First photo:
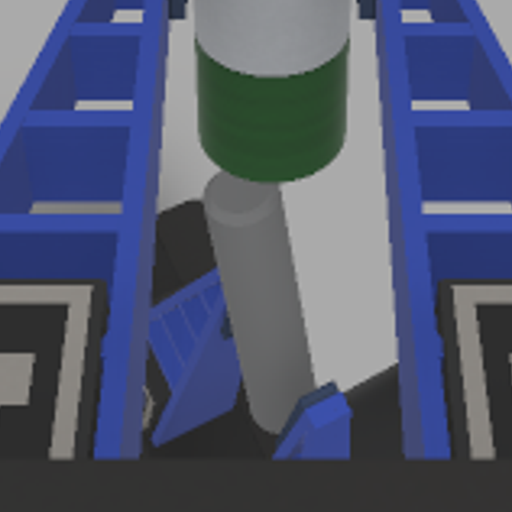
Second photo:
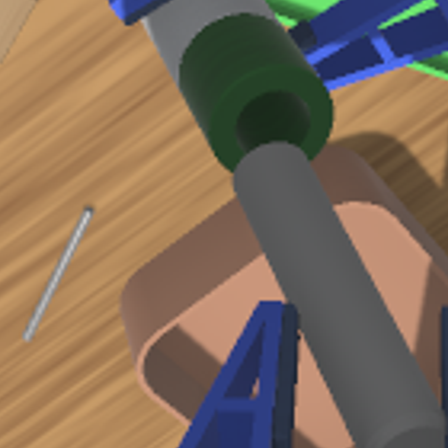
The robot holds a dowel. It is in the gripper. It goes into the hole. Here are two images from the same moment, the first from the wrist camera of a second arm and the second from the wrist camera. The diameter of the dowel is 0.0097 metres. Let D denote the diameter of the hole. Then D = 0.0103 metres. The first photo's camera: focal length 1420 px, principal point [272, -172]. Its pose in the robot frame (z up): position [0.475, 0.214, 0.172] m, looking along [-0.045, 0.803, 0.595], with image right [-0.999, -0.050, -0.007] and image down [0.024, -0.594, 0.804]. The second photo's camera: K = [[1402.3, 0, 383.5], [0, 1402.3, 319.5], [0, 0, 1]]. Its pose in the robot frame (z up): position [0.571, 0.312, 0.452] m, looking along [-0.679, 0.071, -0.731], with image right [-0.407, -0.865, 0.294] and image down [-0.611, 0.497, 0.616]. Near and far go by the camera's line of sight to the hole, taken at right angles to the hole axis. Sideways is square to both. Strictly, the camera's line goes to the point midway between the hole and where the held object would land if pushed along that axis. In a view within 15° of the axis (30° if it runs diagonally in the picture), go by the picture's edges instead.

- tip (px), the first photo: [240, 188]
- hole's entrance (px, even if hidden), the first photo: [272, 130]
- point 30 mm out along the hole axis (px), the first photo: [272, 302]
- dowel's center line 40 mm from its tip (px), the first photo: [279, 378]
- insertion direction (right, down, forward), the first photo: [0.00, -0.85, -0.53]
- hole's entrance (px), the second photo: [273, 125]
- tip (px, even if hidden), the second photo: [267, 169]
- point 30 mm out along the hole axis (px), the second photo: [351, 250]
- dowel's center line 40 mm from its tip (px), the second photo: [386, 403]
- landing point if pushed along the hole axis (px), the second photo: [238, 119]
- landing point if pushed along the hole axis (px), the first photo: [239, 111]
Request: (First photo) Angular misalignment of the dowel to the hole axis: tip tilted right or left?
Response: left
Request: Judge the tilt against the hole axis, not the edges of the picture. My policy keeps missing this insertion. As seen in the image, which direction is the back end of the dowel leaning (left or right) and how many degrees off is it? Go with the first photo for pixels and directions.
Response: Right, 7 degrees
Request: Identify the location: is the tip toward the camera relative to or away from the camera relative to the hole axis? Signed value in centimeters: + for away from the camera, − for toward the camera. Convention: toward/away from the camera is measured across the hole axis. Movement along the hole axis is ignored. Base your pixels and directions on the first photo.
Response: 0.32
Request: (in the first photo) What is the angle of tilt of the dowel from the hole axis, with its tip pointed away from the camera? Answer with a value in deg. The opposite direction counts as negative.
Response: -3
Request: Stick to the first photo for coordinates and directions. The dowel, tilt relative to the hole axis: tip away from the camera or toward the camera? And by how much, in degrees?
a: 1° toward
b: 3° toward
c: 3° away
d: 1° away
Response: b
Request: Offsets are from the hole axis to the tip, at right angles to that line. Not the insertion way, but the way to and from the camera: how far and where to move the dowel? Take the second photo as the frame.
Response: 3.6 mm farther from the camera
